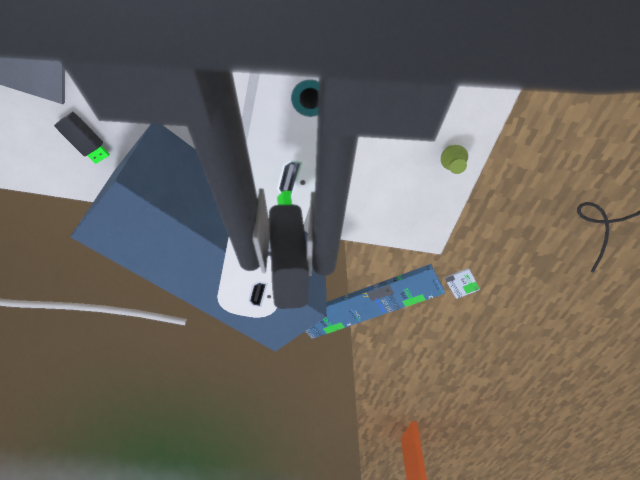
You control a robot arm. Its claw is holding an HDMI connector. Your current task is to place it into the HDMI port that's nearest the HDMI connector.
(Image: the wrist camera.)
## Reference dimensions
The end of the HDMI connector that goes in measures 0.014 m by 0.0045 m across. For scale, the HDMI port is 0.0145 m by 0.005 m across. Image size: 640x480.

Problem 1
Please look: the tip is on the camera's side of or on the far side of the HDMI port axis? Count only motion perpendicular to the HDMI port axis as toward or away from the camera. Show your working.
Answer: Tip at (284, 207), HDMI port at (288, 179)
Gap along the axis ≈ 13.6 mm
Pushed straight in, it lands at (286, 185)
Its miss has a component of 7.1 px away from the camera
Scale that way ≈ 2.36 px/mm
Offset = 7.1 / 2.36 = 3.0 mm
Final answer: far side
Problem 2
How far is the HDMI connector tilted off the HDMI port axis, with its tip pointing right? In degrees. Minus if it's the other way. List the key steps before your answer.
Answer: Tip at (284, 207)
30 mm back along its center line: (289, 270)
If it were straight, that would be at (277, 268)
The difference has a component of 11.6 px right
At about 3.47 px/mm, that's 11.6 / 3.47 = 3.3 mm
Its tail end leans asin(3.3 / 30) = 6° that way, so its tip points left
Final answer: -6
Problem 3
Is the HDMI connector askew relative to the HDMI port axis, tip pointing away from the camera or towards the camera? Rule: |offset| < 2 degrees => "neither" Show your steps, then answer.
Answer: Tip at (284, 207)
30 mm back along its center line: (289, 270)
If it were straight, that would be at (277, 268)
The difference has a component of 1.3 px away from the camera
At about 2.52 px/mm, that's 1.3 / 2.52 = 0.5 mm
Its tail end leans asin(0.5 / 30) = 1° that way, so its tip points towards the camera
Final answer: neither
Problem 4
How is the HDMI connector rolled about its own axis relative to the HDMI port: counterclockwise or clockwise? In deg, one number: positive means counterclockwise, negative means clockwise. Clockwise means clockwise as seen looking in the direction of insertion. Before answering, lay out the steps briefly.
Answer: Across its tip, its midline runs from (277, 208) to (290, 207)
Matched to the HDMI port, that would run from (277, 206) to (290, 208)
So it's rolled about 13° counterclockwise
Final answer: 13
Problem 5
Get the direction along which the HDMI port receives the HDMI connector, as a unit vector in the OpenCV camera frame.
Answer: [0.00, -0.64, 0.77]
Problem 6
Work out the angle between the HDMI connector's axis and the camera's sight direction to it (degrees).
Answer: 37
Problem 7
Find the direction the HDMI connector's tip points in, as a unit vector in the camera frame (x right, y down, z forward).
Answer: [-0.11, -0.66, 0.75]
